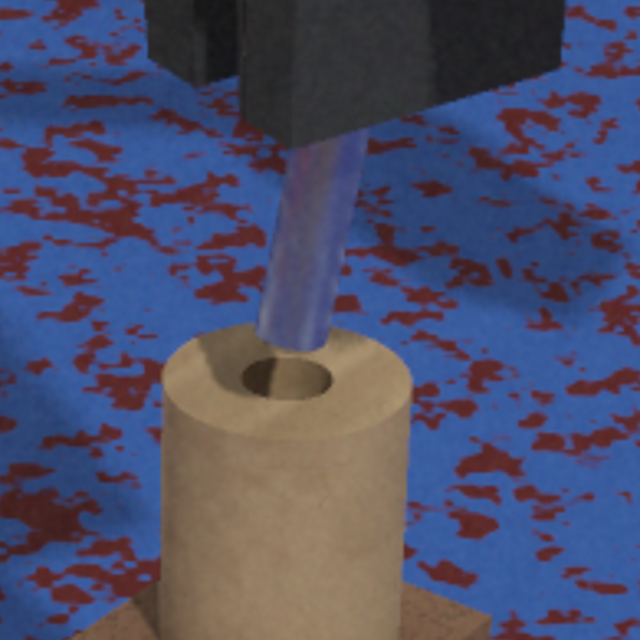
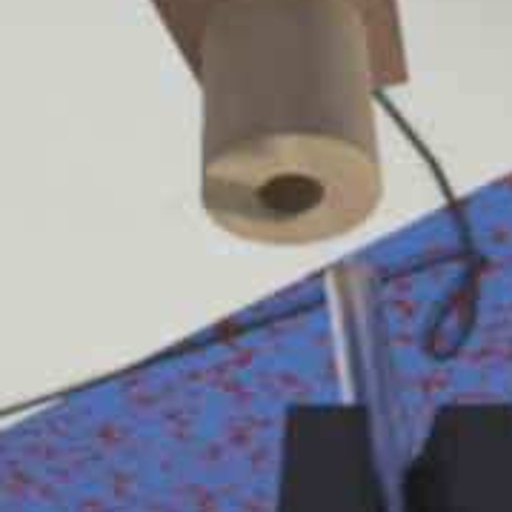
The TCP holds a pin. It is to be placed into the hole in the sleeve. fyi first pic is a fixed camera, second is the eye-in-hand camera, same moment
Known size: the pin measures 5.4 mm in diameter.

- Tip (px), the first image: (289, 343)
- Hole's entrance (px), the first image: (287, 378)
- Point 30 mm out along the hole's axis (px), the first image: (298, 11)
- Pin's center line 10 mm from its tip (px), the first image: (313, 219)
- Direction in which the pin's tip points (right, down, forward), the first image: [-0.19, 0.88, 0.43]
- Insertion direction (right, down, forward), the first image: [-0.04, 0.87, 0.49]
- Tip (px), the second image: (350, 272)
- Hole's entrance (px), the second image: (291, 194)
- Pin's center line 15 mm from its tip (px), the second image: (371, 393)
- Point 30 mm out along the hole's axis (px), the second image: (304, 472)
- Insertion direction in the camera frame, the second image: [0.00, -0.76, 0.65]
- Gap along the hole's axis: 6.9 mm
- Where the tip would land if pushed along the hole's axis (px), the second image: (346, 217)
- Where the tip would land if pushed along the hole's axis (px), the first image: (286, 425)
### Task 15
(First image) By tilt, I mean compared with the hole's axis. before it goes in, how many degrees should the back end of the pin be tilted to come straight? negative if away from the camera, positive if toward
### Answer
+3°
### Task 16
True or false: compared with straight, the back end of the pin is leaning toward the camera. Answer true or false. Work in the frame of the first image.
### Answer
false
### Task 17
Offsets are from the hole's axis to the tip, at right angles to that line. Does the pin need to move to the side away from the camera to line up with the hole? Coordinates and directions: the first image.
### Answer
Yes
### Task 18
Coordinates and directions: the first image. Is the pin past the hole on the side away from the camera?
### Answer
No
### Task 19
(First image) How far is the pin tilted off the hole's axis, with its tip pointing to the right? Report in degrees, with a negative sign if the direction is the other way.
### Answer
-9
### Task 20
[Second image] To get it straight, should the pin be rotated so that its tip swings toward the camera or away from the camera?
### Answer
Toward the camera
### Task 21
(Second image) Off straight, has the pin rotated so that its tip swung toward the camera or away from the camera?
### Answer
Away from the camera
